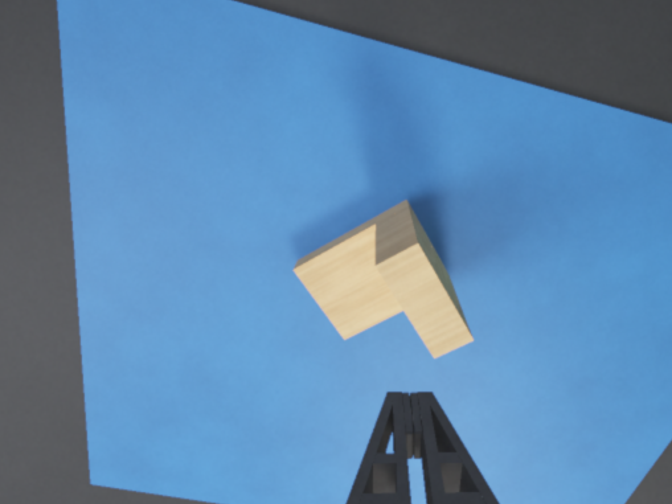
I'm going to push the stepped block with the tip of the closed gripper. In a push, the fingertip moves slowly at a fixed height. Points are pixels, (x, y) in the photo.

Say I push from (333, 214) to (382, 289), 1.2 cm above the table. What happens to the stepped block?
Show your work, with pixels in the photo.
In the photo, it goes mostly down.
The center of mass is at (396, 275). Projected to the push's height, it's at (395, 265).
The push's line passes left of the center of mass.
Pushing down, left of the center of mass, turns it counterclockwise.
Answer: It slides, and turns counterclockwise by about 30° (seen from above).
